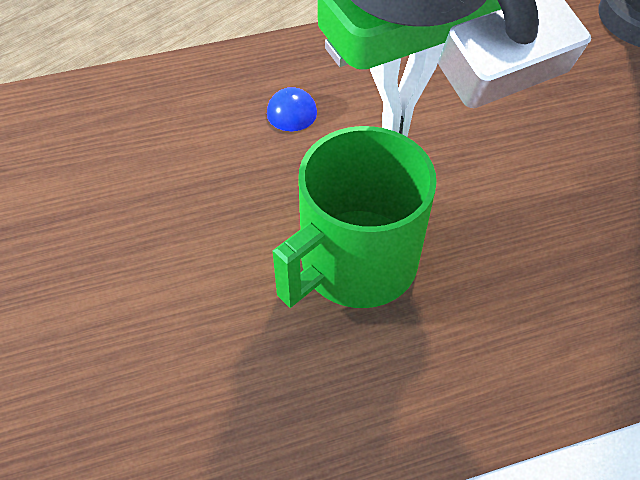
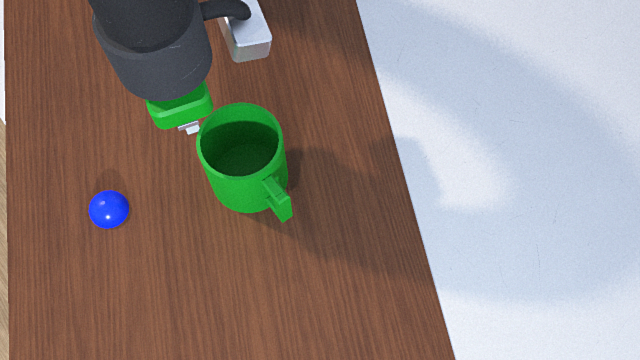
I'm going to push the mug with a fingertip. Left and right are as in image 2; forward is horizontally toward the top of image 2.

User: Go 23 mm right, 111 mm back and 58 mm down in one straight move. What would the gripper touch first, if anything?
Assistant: The mug
